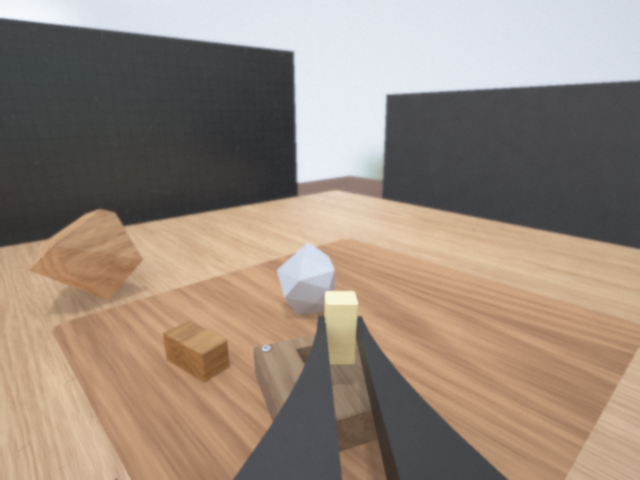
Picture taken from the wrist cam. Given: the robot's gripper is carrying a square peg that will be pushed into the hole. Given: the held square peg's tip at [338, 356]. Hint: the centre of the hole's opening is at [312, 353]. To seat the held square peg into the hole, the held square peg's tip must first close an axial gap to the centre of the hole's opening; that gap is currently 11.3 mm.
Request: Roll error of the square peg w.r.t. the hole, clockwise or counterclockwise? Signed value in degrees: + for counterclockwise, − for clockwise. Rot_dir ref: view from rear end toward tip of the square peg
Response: -19.2
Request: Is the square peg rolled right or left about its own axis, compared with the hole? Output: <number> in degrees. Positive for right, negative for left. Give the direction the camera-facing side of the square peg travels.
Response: -19.2
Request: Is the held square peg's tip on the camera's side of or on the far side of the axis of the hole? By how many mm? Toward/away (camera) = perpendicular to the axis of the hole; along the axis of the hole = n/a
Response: camera's side, 19 mm
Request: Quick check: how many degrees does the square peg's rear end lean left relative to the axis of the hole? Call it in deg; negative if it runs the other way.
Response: -1.8
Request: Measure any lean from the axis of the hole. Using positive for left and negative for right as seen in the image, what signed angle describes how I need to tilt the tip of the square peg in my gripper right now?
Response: -1.8°
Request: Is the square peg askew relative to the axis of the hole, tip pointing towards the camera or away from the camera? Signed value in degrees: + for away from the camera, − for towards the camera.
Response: -2.0
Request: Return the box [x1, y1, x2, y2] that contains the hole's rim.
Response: [295, 343, 330, 363]
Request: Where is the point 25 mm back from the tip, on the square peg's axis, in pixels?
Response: [340, 303]
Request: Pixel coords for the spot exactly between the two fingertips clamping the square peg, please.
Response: [339, 321]
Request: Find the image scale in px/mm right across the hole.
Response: 2.0
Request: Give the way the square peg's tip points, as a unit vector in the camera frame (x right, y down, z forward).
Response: [-0.02, 0.96, 0.27]
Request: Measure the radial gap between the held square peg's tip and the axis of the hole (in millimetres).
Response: 23 mm
